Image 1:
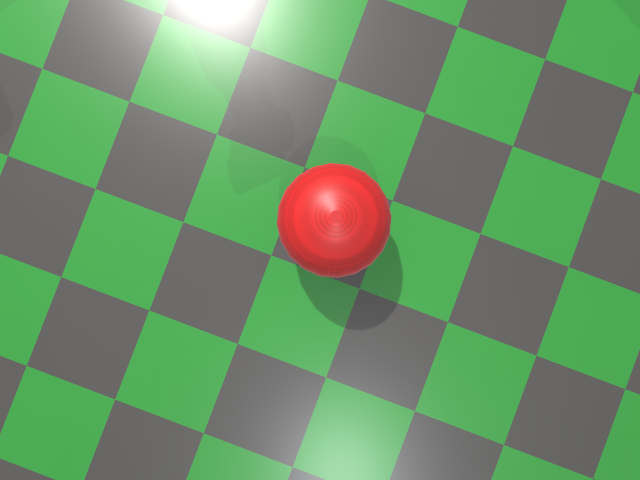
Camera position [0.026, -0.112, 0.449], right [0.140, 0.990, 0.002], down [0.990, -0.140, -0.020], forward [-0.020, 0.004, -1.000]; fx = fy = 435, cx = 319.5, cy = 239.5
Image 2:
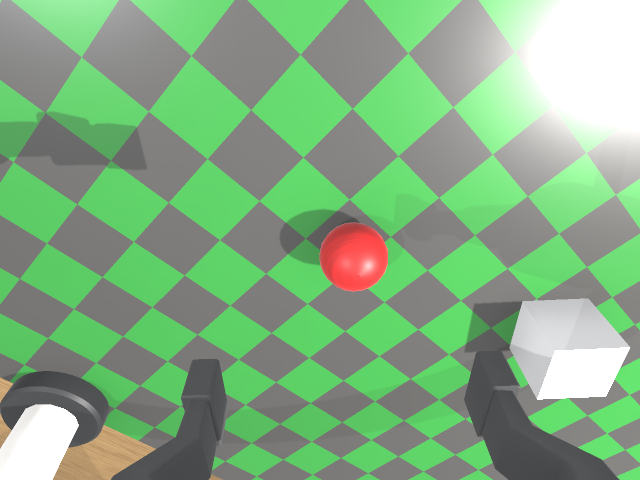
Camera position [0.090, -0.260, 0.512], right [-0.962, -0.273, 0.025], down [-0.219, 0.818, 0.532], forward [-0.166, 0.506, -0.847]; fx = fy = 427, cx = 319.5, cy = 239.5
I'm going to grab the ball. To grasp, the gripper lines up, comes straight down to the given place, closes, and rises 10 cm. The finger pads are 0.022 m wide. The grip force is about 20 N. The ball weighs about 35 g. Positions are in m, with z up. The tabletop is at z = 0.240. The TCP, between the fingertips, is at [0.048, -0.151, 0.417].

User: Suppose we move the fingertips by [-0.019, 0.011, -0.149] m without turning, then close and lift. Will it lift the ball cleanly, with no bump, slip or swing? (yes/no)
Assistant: no
